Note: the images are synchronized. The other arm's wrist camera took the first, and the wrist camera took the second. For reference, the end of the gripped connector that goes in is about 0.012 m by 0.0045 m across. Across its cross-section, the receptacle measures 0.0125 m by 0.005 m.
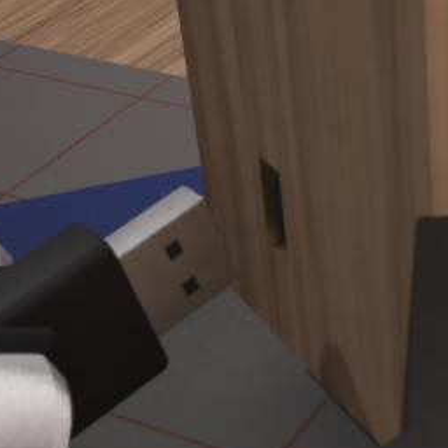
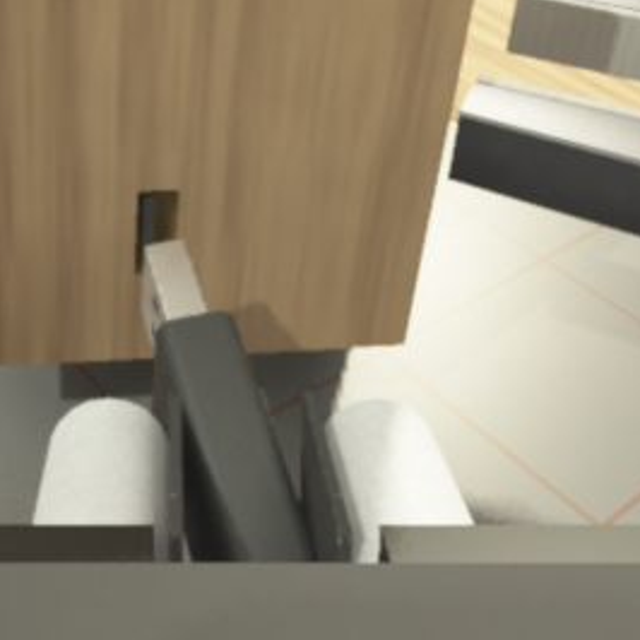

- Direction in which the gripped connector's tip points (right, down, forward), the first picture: [0.73, -0.56, 0.40]
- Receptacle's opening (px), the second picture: (156, 233)
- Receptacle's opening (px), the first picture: (273, 211)
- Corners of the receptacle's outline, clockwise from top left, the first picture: (258, 154), (278, 172), (289, 266), (269, 247)
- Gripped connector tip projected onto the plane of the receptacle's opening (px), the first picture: (272, 210)
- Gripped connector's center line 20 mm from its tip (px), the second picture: (209, 430)

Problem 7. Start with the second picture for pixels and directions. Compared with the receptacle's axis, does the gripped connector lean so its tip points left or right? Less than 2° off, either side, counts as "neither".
Left

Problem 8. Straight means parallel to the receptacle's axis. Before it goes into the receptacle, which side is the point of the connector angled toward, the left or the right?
It's angled toward the left.
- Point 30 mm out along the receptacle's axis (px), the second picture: (190, 424)

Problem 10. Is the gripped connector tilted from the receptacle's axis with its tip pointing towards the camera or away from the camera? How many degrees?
13.6° towards
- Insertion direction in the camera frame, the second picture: [-0.12, -0.52, 0.84]
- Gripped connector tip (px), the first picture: (212, 232)
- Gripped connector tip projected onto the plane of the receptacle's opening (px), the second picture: (154, 233)
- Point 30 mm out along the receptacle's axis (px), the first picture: (18, 303)

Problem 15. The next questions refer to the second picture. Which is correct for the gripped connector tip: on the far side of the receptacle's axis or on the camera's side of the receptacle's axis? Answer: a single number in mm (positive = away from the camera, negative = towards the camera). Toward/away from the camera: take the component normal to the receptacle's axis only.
-0.1

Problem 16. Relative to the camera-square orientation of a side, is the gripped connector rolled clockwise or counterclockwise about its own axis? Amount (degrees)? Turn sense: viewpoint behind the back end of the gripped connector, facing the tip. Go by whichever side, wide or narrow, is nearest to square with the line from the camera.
12.3° clockwise
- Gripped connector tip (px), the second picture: (162, 274)

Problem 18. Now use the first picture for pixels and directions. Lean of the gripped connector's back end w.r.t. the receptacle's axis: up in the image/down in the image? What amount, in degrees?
14.8° down
